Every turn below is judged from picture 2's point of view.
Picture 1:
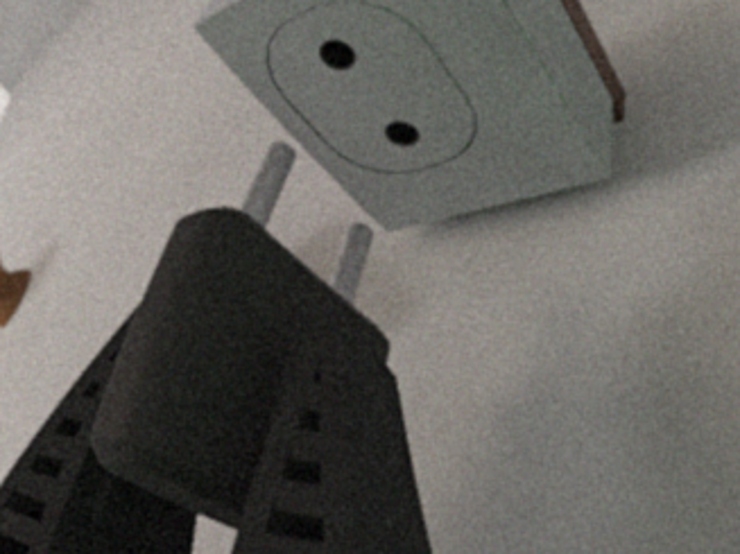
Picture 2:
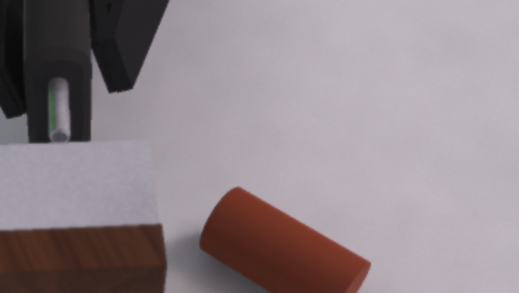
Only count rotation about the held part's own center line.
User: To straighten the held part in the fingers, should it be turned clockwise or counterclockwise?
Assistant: Counterclockwise
